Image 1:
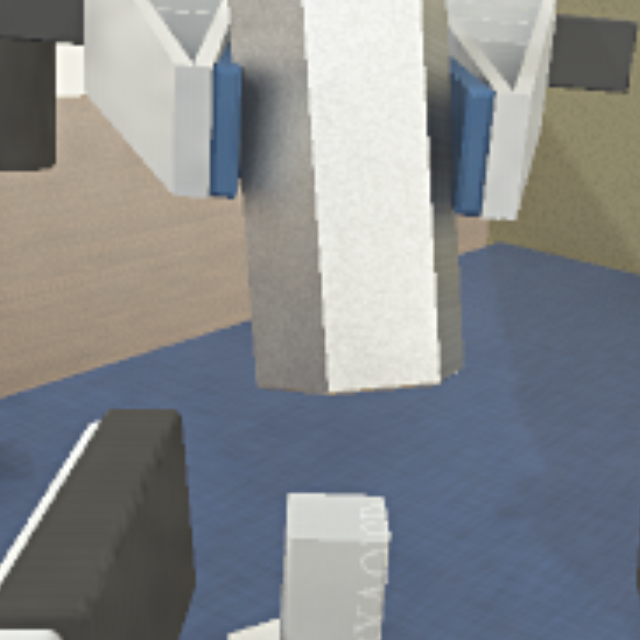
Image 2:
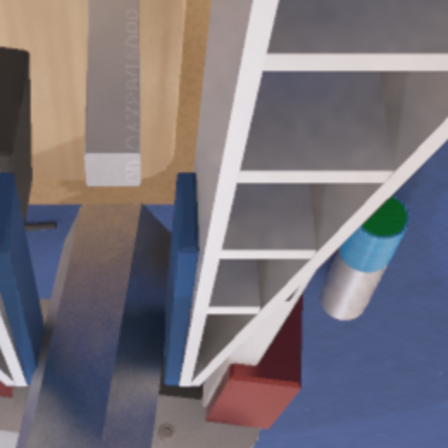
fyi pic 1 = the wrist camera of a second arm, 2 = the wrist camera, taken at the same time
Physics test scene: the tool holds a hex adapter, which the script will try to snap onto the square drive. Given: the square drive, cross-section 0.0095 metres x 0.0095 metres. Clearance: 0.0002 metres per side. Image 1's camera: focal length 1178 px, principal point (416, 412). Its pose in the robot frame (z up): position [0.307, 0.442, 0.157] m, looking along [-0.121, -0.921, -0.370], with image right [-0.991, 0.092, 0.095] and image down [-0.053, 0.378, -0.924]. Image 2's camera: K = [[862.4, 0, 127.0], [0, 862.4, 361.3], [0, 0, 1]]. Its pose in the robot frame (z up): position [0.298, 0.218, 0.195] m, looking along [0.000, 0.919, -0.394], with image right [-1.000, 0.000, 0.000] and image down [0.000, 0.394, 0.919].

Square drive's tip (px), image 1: (337, 516)
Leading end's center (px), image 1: (362, 379)
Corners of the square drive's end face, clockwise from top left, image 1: (287, 492), (383, 496), (390, 542), (287, 538)
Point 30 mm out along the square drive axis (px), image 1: (361, 205)
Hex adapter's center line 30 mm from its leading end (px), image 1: (342, 38)
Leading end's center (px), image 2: (120, 240)
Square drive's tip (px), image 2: (113, 170)
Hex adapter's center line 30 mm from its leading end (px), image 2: (93, 385)
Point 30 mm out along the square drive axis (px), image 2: (111, 326)
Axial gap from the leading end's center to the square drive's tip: 14.0 mm
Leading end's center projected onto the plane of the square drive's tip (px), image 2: (120, 170)
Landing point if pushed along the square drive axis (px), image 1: (351, 516)

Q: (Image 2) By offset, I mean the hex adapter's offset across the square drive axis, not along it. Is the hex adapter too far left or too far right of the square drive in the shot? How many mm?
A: Right, 1.3 mm

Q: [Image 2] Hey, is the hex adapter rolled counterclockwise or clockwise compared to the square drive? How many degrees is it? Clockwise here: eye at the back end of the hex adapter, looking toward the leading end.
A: Clockwise, 20 degrees

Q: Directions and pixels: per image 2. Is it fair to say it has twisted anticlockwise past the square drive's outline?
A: No

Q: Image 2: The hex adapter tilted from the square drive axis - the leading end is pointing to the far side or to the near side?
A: Far side

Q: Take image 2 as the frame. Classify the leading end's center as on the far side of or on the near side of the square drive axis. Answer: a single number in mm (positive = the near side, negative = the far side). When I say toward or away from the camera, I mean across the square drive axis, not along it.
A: 0.1

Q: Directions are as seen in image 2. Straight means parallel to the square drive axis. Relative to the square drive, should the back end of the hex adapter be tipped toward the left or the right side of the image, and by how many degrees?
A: Toward the right side, 7 degrees

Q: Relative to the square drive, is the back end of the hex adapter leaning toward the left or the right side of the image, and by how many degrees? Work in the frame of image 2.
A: Toward the left side, 7 degrees
